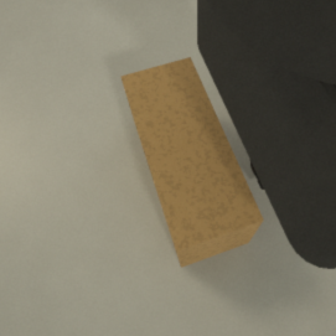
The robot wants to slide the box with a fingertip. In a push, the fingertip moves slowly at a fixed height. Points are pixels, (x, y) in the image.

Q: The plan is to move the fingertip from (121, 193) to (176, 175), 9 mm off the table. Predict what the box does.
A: It slides along with almost no turn.
